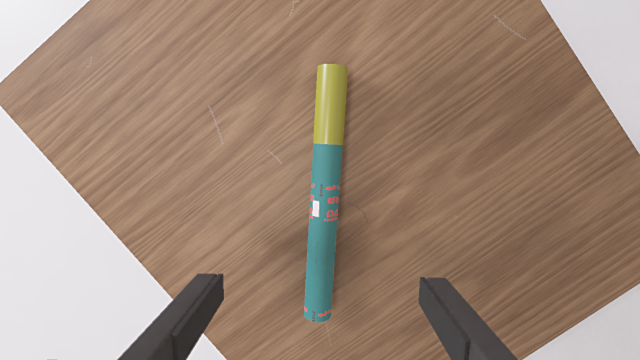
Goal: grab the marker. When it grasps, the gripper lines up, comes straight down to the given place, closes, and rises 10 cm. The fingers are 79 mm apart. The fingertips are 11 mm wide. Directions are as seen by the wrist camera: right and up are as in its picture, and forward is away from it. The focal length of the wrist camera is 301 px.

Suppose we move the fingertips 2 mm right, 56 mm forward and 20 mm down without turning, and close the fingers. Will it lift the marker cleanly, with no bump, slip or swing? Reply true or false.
true
